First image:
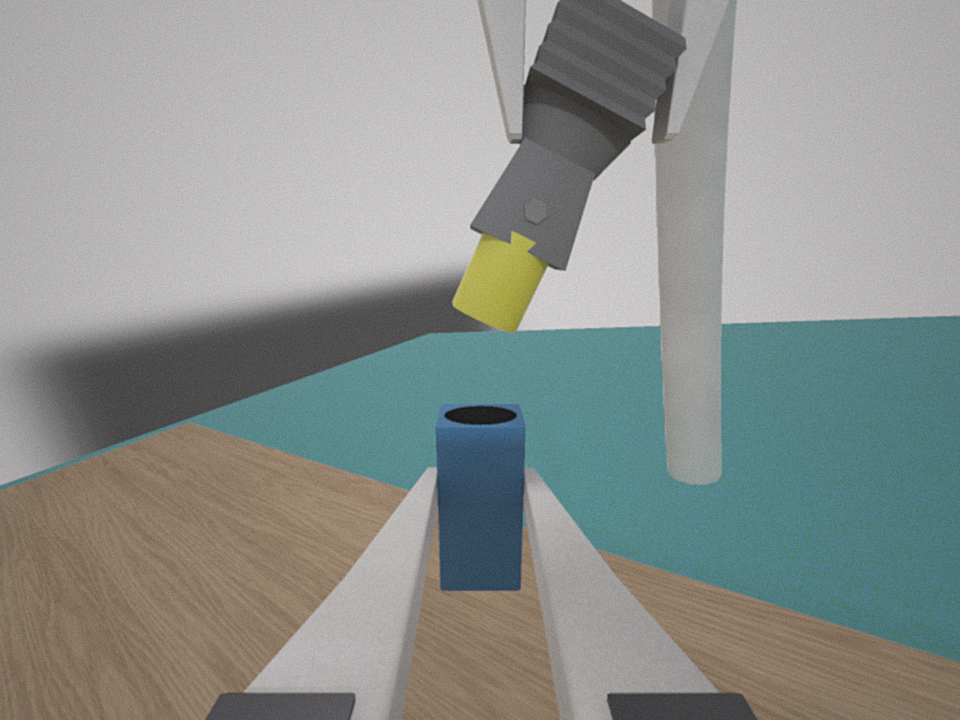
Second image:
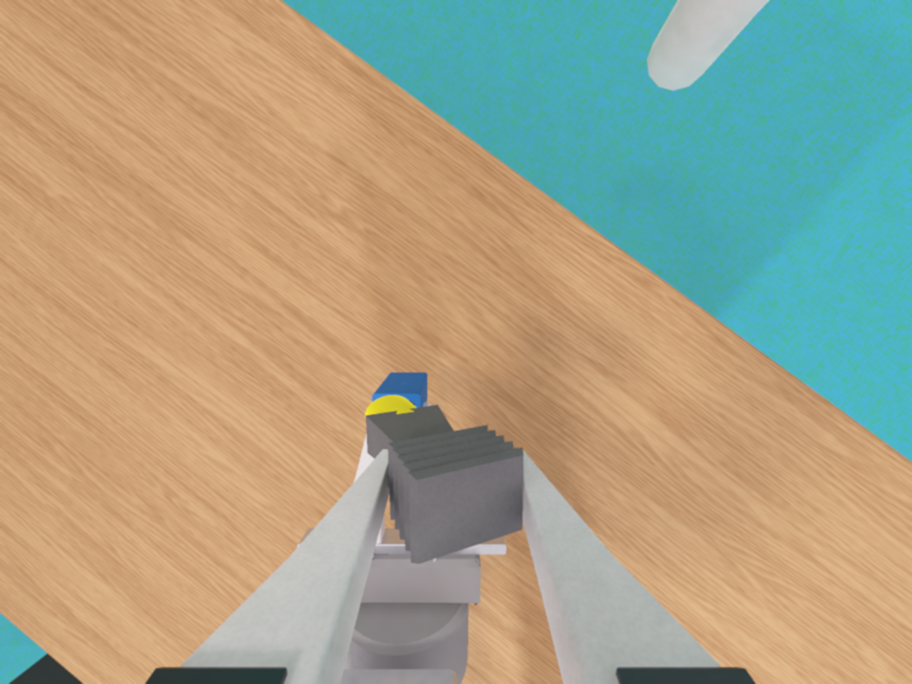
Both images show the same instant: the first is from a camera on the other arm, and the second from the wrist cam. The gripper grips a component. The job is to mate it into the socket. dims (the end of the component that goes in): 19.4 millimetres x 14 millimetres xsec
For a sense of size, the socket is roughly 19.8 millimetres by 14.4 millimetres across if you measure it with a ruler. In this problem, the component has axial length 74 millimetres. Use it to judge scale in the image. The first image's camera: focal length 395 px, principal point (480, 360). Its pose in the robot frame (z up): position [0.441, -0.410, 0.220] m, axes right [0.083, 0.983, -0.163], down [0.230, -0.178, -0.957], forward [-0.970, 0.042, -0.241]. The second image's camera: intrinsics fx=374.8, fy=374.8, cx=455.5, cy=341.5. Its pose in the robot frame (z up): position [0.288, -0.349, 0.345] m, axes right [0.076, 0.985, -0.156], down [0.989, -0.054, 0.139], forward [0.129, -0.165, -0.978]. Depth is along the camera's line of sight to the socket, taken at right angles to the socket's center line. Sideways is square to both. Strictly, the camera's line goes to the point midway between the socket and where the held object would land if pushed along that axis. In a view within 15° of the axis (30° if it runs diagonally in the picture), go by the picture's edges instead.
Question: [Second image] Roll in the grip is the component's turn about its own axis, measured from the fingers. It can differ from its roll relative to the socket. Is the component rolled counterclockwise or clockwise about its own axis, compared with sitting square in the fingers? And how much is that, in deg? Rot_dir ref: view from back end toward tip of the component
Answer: 1 deg counterclockwise
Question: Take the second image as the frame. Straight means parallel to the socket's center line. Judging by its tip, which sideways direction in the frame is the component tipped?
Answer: Left
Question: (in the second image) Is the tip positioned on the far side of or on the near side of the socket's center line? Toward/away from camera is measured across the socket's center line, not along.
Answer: Near side
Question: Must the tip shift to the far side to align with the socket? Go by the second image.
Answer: Yes
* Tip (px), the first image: (483, 319)
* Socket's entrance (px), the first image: (480, 414)
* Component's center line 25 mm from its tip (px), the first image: (523, 232)
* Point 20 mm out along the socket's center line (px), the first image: (480, 342)
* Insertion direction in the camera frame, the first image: [0.00, 0.97, 0.23]
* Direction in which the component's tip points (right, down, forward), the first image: [-0.42, 0.88, 0.22]
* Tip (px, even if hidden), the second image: (388, 411)
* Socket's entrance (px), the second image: (396, 411)
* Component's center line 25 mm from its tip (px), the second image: (407, 432)
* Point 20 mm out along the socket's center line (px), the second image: (389, 426)
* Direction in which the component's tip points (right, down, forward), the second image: [-0.42, -0.13, 0.90]
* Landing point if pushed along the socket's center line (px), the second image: (397, 394)
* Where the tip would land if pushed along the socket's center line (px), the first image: (483, 404)
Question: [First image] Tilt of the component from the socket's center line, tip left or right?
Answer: Left
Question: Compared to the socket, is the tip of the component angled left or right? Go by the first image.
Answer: Left.
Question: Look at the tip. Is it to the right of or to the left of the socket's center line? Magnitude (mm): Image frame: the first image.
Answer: 0.8 mm right
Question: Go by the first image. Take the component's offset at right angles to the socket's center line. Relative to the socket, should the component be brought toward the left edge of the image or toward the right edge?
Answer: It should be brought toward the left edge.
